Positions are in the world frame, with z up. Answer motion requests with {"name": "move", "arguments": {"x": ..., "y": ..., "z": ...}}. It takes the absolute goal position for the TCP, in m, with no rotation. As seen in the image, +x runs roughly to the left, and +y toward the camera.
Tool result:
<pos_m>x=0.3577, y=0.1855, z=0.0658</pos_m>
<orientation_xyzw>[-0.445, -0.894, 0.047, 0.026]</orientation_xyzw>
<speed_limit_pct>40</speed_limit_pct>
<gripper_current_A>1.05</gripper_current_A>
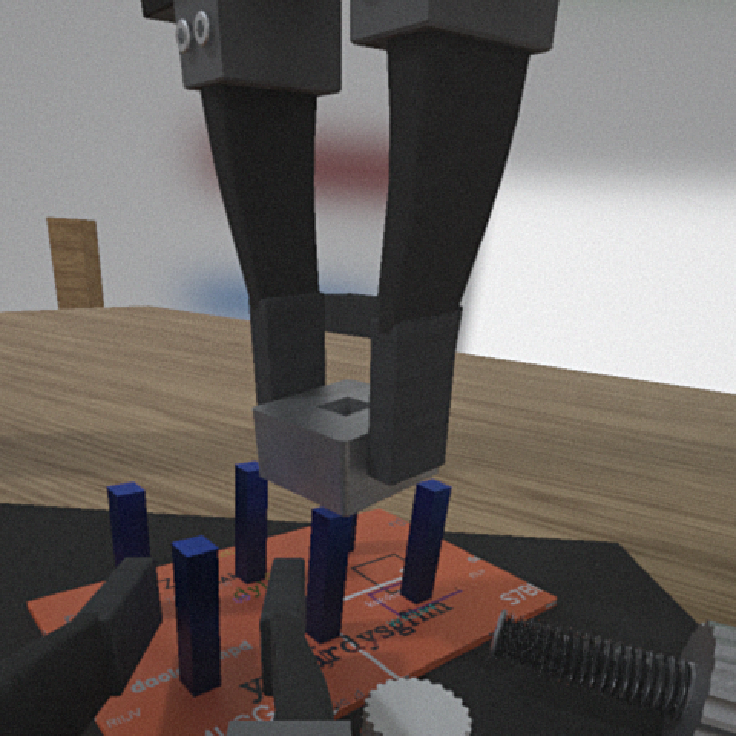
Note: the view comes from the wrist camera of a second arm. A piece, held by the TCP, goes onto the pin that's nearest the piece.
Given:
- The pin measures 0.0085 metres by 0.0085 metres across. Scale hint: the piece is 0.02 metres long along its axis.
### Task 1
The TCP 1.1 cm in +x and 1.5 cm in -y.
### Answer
{"name": "move", "arguments": {"x": 0.3687, "y": 0.1705, "z": 0.0658}}
